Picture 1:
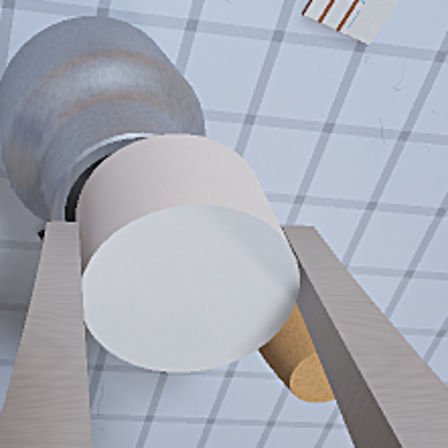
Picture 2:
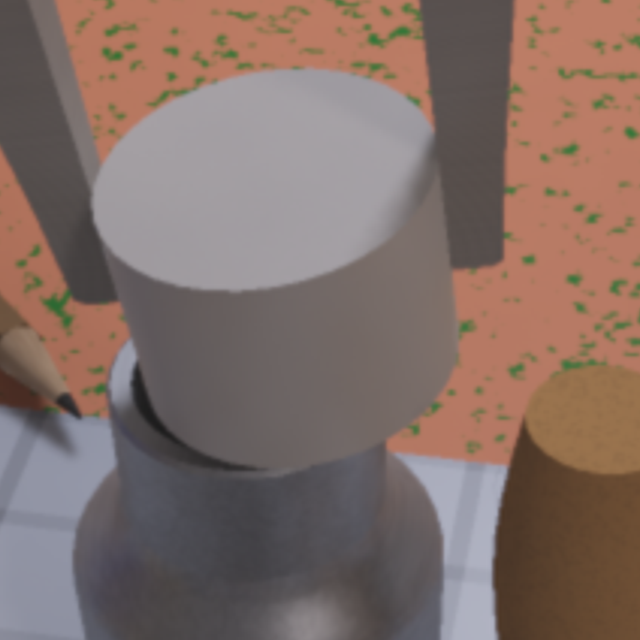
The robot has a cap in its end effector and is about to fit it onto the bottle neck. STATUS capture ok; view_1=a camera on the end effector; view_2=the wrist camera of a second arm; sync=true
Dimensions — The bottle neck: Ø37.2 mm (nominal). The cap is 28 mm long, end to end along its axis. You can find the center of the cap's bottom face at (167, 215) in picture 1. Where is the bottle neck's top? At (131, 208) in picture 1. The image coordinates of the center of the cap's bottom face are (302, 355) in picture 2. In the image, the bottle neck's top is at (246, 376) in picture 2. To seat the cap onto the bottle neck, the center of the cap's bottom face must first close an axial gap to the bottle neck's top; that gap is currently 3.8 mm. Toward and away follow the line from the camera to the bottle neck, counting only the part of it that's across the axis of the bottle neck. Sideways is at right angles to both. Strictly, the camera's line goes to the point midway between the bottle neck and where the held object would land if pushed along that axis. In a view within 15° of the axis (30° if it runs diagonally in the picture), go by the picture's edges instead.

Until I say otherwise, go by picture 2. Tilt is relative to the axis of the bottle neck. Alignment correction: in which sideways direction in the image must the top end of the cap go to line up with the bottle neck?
Right
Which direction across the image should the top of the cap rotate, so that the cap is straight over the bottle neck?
Right
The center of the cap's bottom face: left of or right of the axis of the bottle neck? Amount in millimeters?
right, 7.5 mm
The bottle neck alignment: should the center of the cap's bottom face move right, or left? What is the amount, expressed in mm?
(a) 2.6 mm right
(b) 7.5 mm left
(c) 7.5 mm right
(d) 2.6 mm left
b
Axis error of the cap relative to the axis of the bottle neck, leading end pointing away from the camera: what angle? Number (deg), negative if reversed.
1
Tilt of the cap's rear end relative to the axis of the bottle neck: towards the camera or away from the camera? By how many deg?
towards, 1°
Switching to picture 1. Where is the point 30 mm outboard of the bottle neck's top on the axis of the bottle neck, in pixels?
(165, 287)
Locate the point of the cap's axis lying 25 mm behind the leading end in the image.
(185, 285)
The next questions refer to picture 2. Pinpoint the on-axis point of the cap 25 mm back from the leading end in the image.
(268, 194)
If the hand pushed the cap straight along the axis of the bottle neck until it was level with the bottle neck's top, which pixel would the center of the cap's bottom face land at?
(302, 377)
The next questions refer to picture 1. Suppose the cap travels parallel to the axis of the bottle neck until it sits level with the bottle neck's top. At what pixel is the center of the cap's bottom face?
(163, 207)
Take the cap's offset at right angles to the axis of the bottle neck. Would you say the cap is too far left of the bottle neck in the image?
No
